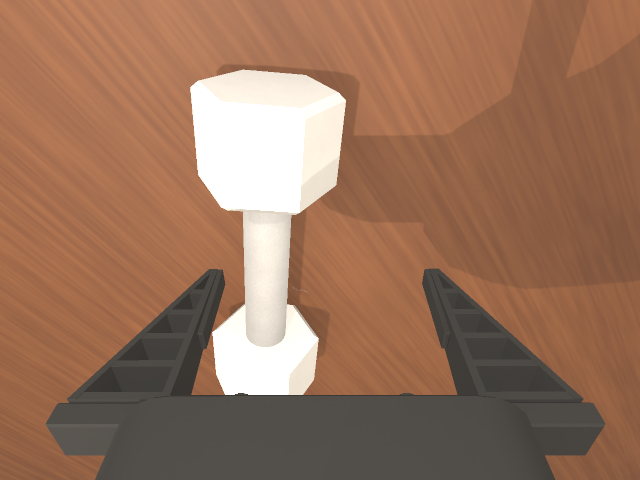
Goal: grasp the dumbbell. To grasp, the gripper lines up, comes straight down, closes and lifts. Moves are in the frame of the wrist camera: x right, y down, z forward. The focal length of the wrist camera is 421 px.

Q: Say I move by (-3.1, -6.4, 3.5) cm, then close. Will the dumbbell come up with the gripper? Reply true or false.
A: false
